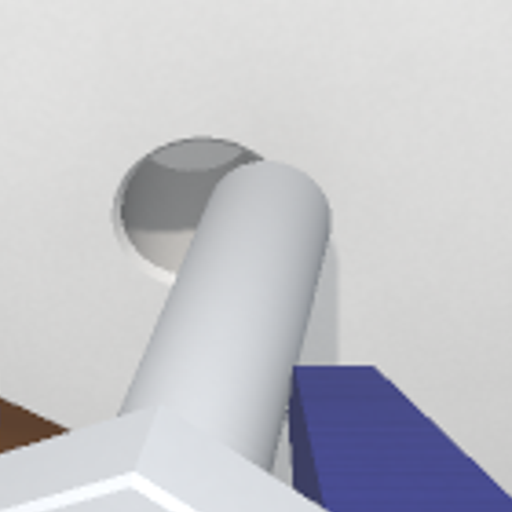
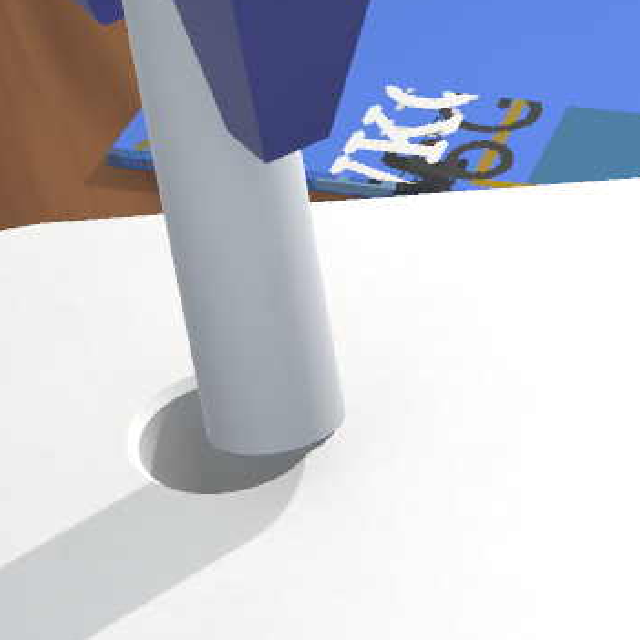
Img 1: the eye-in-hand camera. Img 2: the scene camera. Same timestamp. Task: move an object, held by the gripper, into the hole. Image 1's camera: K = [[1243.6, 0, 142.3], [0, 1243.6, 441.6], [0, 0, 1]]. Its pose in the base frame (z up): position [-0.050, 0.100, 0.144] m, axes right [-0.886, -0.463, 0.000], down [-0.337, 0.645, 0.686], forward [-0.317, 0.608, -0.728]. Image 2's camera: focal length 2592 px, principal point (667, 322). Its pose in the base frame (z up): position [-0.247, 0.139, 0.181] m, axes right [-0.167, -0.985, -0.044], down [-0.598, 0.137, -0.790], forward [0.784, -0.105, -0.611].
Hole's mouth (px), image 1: (200, 216)
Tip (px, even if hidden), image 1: (270, 213)
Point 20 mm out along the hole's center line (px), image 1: (208, 358)
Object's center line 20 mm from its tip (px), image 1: (231, 332)
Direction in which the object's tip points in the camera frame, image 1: [0.23, -0.59, 0.77]
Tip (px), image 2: (279, 437)
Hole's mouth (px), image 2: (226, 428)
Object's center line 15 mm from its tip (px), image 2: (247, 261)
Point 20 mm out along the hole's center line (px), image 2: (186, 226)
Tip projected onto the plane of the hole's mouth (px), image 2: (282, 457)
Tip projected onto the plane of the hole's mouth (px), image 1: (269, 200)
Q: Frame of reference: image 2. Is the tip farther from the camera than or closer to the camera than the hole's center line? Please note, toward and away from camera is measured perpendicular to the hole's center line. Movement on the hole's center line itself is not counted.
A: Closer
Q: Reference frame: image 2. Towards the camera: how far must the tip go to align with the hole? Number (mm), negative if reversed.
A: -4.9
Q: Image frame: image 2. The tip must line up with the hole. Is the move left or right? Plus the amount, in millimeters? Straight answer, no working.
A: 4.0 mm left
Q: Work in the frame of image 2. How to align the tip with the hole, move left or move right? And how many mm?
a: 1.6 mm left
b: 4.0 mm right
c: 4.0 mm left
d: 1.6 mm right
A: c
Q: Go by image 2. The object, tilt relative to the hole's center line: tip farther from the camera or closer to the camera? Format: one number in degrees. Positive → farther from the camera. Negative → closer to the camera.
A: -14
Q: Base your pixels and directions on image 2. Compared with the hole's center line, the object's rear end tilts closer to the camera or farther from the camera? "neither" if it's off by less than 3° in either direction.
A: Farther
